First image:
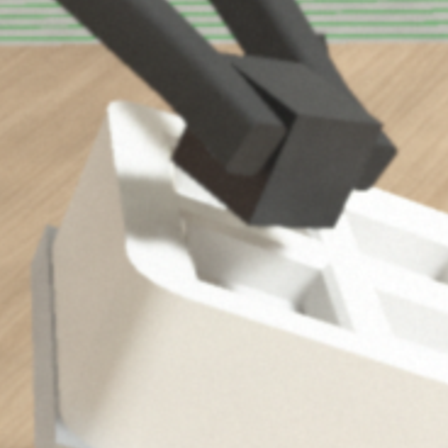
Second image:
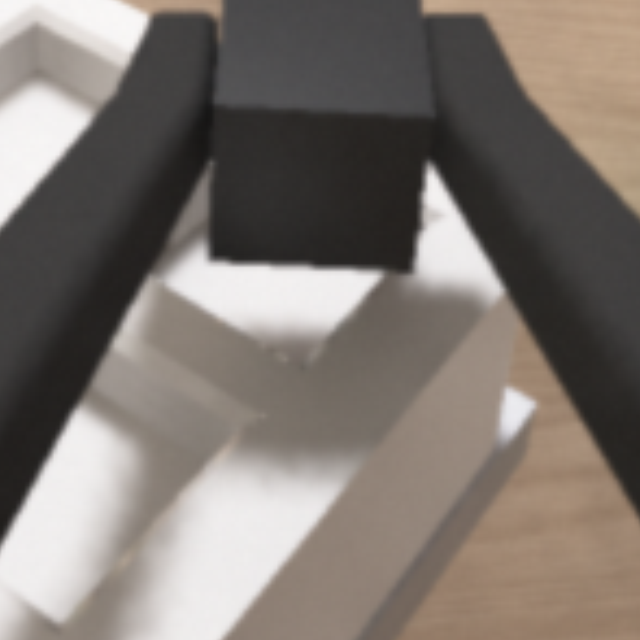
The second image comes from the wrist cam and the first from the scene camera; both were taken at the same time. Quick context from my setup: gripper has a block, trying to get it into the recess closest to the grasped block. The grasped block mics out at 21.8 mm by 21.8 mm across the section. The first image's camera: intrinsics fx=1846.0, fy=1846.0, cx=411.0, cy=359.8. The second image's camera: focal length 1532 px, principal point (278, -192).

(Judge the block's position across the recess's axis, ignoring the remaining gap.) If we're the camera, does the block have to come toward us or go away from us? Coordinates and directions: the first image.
toward us
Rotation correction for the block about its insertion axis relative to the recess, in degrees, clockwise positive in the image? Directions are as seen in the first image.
+35
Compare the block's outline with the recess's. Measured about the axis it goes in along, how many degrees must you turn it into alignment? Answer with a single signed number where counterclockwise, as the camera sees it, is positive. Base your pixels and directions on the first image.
-35 degrees
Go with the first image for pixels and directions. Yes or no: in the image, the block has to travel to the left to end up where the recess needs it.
No
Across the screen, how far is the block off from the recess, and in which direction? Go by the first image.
7.2 mm to the left
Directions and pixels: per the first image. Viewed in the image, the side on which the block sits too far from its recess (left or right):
Left
